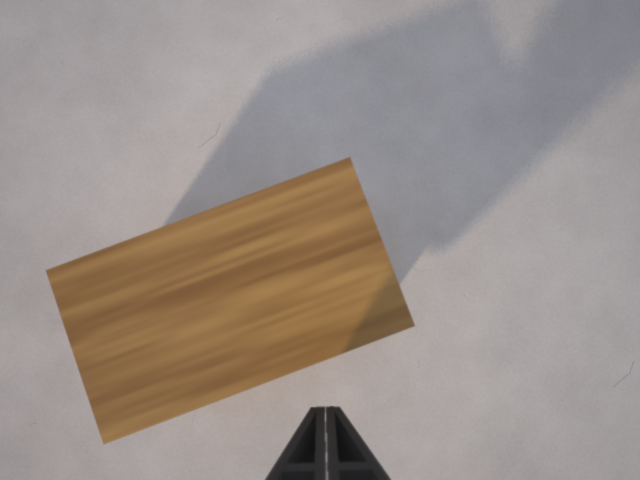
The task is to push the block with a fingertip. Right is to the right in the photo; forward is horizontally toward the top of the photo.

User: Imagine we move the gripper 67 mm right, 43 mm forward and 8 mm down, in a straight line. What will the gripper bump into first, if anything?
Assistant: Nothing
